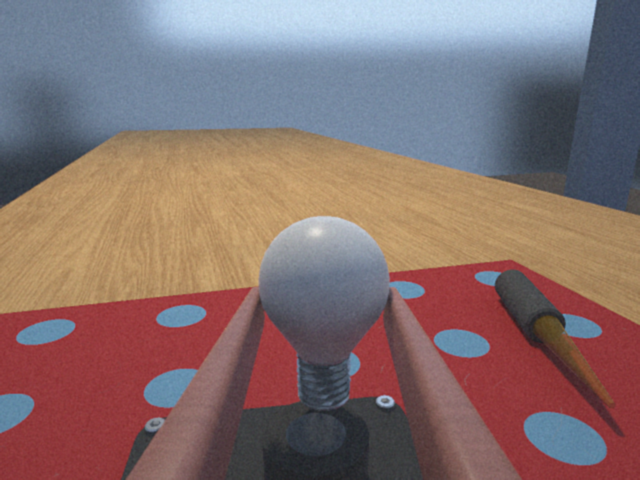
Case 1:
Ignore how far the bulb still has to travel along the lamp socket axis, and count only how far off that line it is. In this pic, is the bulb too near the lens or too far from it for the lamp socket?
Too far
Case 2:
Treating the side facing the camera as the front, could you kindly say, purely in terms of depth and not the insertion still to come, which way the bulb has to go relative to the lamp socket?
Toward the front
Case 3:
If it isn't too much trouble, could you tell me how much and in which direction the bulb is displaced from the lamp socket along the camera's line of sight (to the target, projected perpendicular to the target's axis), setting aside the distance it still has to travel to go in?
7.4 mm away from the camera
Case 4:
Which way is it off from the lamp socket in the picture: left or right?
Right
